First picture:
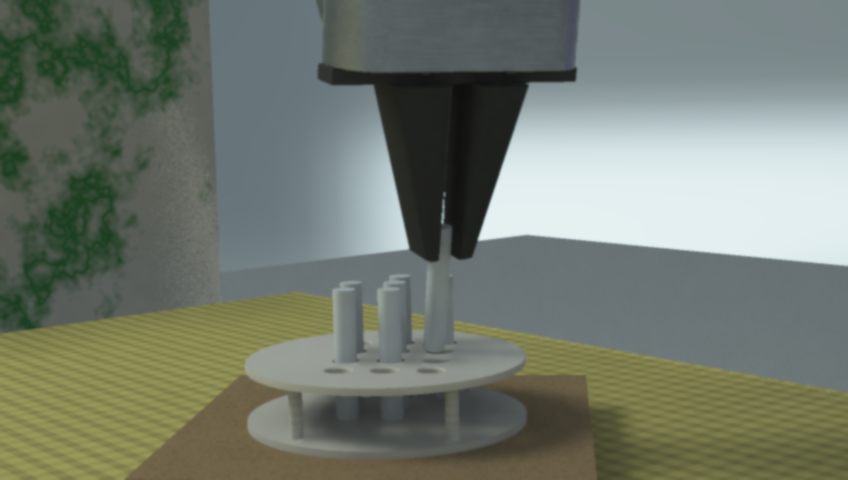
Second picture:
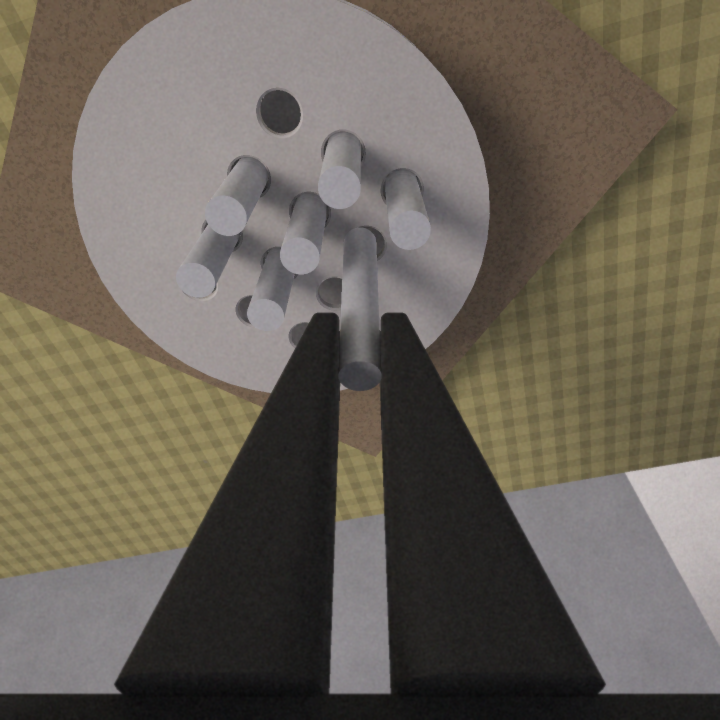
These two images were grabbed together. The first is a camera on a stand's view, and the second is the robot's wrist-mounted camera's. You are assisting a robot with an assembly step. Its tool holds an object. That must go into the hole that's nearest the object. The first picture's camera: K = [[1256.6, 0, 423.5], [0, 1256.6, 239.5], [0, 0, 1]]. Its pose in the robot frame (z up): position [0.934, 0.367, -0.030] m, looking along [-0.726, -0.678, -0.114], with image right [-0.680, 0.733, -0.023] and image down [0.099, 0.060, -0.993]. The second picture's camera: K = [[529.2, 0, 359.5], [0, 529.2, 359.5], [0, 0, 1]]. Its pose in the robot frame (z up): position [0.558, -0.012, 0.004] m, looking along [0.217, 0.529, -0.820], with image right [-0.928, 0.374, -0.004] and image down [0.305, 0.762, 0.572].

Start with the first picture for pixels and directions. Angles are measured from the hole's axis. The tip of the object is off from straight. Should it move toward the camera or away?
toward
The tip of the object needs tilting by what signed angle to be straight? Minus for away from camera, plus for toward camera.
+9°
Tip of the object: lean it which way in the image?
Right
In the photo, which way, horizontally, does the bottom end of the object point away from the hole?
Left
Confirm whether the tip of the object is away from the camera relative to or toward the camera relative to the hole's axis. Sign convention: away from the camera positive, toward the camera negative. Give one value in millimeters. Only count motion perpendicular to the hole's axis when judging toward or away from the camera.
+0.8
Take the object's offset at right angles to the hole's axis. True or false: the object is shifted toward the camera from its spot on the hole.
False
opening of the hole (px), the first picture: [439, 351]
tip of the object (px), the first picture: [433, 348]
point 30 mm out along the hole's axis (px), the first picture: [438, 275]
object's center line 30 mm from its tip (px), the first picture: [438, 275]
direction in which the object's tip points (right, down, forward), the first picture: [-0.05, 0.96, 0.26]
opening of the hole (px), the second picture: [366, 245]
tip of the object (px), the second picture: [360, 240]
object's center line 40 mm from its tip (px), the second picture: [360, 343]
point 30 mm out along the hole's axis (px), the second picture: [367, 298]
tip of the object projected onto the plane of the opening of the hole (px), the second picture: [360, 239]
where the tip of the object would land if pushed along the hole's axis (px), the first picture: [433, 350]
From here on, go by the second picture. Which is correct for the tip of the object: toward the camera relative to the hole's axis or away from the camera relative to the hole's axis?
toward
